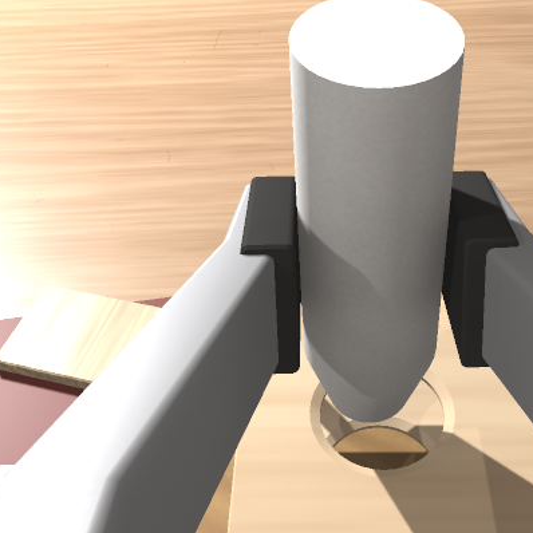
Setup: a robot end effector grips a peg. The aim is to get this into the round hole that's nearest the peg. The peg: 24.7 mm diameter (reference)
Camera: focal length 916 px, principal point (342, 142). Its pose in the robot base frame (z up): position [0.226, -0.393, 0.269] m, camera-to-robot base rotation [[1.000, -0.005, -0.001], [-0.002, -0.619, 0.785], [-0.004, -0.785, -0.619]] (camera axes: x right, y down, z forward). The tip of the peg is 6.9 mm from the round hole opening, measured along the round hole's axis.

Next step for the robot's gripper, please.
Shift the peg 2.8 mm to the right. Then slide it straight in.
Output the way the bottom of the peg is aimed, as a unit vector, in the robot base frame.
[0.00, 0.01, -1.00]
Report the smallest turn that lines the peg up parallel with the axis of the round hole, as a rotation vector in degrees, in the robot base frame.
[-1, 0, 0]
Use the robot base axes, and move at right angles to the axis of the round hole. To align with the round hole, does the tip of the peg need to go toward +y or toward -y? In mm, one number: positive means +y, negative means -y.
-0.5
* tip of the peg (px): (368, 388)
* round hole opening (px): (382, 411)
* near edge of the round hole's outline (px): (380, 466)
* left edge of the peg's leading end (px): (328, 386)
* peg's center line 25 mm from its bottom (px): (370, 302)
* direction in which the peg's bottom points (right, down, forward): [0.00, 0.78, 0.63]
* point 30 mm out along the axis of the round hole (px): (385, 310)
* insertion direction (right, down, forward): [0.00, 0.79, 0.62]
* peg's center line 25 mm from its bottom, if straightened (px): (370, 301)
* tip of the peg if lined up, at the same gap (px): (382, 389)
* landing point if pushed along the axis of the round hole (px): (368, 409)
